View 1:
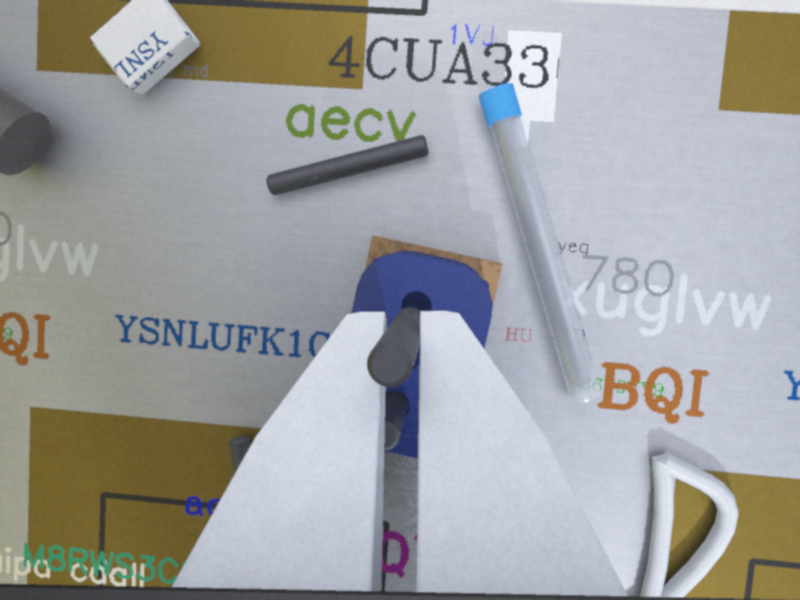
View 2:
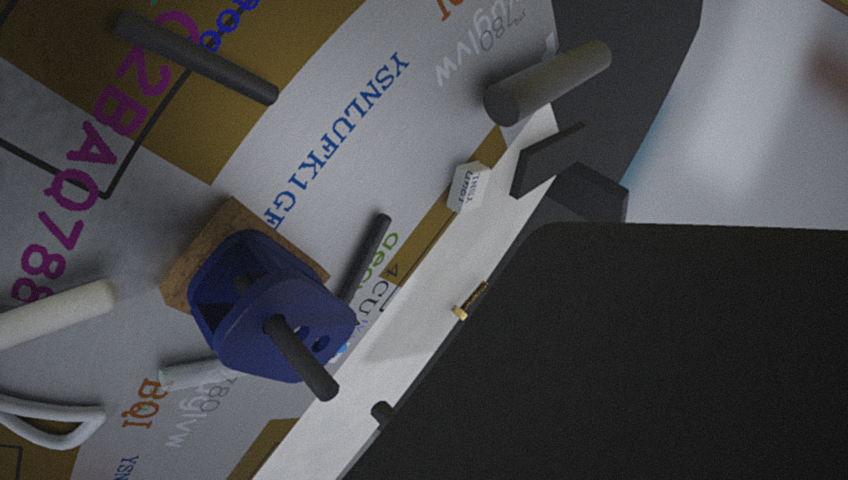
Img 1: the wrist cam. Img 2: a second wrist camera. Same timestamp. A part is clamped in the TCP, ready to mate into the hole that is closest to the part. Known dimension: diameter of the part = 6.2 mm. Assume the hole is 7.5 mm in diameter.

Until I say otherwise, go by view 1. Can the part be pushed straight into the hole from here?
Yes. It's lined up and straight, so slide it straight in.

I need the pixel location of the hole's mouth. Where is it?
(416, 306)

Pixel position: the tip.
(410, 322)

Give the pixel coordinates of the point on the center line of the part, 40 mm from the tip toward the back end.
(393, 356)

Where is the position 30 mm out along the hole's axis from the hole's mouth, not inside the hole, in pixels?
(408, 321)

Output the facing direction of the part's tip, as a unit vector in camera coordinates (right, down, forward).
[0.08, -0.09, 0.99]

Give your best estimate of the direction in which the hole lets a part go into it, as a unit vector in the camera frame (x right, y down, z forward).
[0.08, -0.09, 0.99]

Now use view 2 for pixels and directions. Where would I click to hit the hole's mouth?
(320, 344)

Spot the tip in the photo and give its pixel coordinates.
(376, 405)

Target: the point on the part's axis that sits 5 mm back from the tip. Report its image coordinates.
(388, 417)

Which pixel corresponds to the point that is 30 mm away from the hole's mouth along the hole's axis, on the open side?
(382, 409)

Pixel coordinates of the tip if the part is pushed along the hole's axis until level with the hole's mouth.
(319, 344)

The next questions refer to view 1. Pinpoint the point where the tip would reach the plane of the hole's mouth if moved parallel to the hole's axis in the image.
(417, 307)
